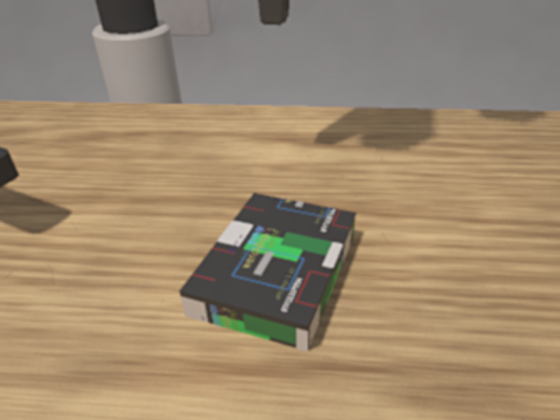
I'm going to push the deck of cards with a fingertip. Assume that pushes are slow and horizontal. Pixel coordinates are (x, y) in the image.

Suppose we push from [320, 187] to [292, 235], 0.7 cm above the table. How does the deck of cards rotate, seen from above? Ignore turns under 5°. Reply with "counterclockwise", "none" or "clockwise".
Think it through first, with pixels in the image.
In the image, it goes mostly down.
The center of mass is at [276, 260].
The push's line passes through the center of mass.
Pushing down, through the center of mass, slides it with almost no turn.
Answer: none
